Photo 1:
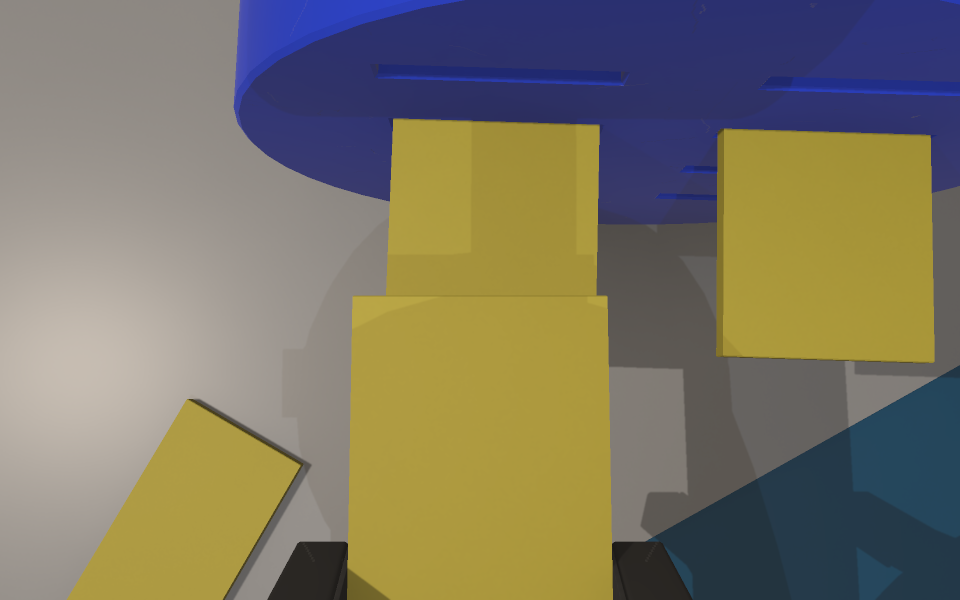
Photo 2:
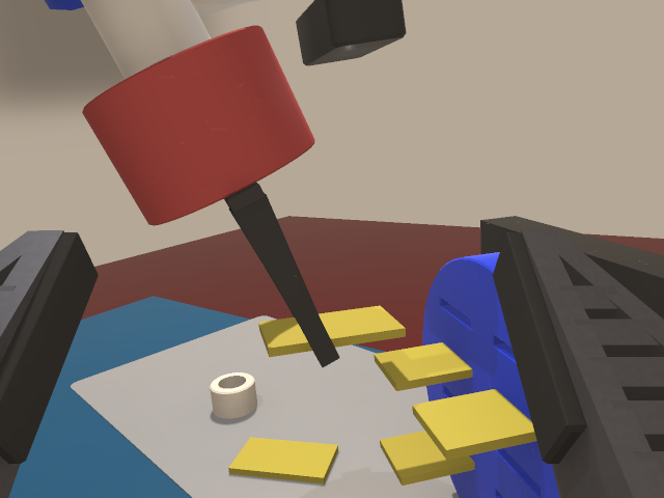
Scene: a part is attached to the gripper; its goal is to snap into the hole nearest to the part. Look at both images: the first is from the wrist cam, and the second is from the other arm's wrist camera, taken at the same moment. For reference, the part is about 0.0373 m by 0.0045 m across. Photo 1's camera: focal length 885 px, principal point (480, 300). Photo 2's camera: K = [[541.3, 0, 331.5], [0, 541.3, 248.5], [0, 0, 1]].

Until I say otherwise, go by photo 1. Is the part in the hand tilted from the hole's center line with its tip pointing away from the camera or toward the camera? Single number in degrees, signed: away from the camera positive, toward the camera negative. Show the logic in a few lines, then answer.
If it were straight, the part would be seen about 84° from end-on
It's seen about 83° from end-on
Its back end leans 84 - 83 = 1° toward the camera, so its tip points away from the camera
So: 1
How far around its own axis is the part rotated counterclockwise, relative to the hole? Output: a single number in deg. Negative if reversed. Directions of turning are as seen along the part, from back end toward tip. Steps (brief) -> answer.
Across its tip, its midline runs from (354, 297) to (605, 297)
Matched to the hole, that would run from (354, 297) to (605, 297)
So it's rolled about 0°
So: 0
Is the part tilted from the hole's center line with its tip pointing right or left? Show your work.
Tip at (479, 297)
30 mm back along its center line: (479, 502)
If it were straight, that would be at (473, 501)
The difference has a component of 6.5 px right
At about 6.89 px/mm, that's 6.5 / 6.89 = 0.9 mm
Its back end leans asin(0.9 / 30) = 2° that way, so its tip points left
So: Left
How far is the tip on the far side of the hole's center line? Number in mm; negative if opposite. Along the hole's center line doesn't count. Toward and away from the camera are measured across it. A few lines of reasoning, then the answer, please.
Photo 1: tip at (479, 297), hole at (499, 75)
Photo 2: tip at (392, 320), hole at (454, 312)
Let g be the gap along the axis, d the offset away from photo 1's camera, and s the offset to the right in photo 1
s ≈ -1.9 mm
In photo 1 it looks 32.1 mm out along the axis: 0.94 g + 0.34 d = 32.1
In photo 2 it looks -1.0 mm across the axis (down is positive): 0.93 d + 0.37 s = -1.0
Solving: g = 34.3 mm, d = -0.3 mm
So: -0.3
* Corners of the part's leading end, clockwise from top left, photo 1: (352, 295), (607, 295), (603, 299), (356, 299)
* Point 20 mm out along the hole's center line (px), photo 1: (495, 203)
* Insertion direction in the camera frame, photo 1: [0.03, -0.99, 0.10]
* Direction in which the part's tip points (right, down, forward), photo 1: [0.00, -0.99, 0.12]
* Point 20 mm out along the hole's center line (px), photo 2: (419, 317)
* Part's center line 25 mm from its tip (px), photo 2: (346, 326)
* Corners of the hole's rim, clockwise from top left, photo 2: (439, 297), (470, 319), (470, 328), (440, 305)
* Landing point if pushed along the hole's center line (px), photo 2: (452, 310)
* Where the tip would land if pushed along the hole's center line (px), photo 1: (486, 74)
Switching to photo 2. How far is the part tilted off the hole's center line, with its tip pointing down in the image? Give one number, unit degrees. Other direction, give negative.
1
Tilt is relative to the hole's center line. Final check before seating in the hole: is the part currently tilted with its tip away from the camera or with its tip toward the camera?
It is tilted with its tip 2° away from the camera.
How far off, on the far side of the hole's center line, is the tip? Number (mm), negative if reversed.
1.7
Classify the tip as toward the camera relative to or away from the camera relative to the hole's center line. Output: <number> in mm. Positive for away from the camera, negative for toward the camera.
1.7
